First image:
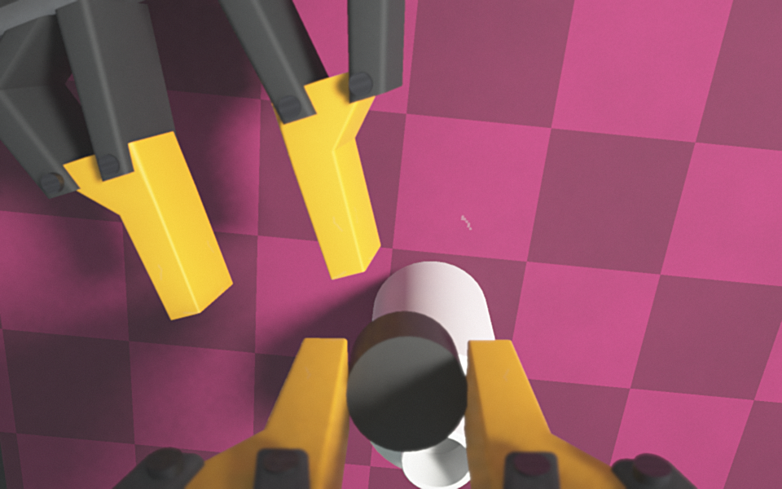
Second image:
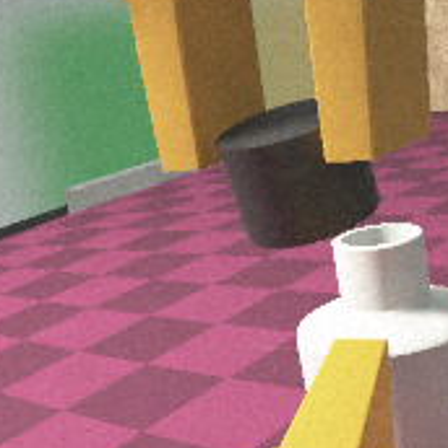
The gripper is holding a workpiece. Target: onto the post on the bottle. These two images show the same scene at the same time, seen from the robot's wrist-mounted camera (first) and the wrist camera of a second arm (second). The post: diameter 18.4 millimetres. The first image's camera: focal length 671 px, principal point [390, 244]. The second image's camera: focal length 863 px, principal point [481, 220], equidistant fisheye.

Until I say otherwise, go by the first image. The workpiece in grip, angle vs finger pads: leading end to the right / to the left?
left

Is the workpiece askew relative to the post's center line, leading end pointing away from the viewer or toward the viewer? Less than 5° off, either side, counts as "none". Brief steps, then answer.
Leading end at [404, 362]
10 mm back along its center line: [406, 382]
If it were straight, that would be at [403, 391]
The difference has a component of 8.5 px toward the viewer
At about 4.57 px/mm, that's 8.5 / 4.57 = 1.9 mm
Its back end leans asin(1.9 / 10) = 11° that way, so its leading end points away from the viewer
=> away

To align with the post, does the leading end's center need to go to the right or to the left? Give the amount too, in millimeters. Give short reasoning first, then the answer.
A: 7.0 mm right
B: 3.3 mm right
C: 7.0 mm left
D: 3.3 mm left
Leading end at [404, 362], post at [439, 462]
Gap along the axis ≈ 13.5 mm
Pushed straight on, it lands at [404, 330]
Its miss has a component of 30.4 px to the left
Scale that way ≈ 4.36 px/mm
Offset = 30.4 / 4.36 = 7.0 mm
=> A

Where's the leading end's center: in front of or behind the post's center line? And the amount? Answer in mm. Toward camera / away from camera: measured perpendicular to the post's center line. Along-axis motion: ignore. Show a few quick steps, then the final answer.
The first image: leading end at [404, 362], post at [439, 462]
The second image: leading end at [313, 217], post at [377, 235]
Let g be the gap along the axis, d the offset away from the first image's camera, and s the offset to the right in the first image
s ≈ -7.0 mm
In the first image it looks -19.3 mm out along the axis: 0.64 g + 0.77 d + 0.02 s = -19.3
In the second image it looks 4.3 mm out along the axis: 0.97 g + 0.22 d + 0.11 s = 4.3
Solving: g = 13.4 mm, d = -36.0 mm
=> in front, 36.0 mm
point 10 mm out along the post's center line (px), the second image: [370, 187]
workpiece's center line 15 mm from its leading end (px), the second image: [286, 128]
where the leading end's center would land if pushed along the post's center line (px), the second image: [327, 297]
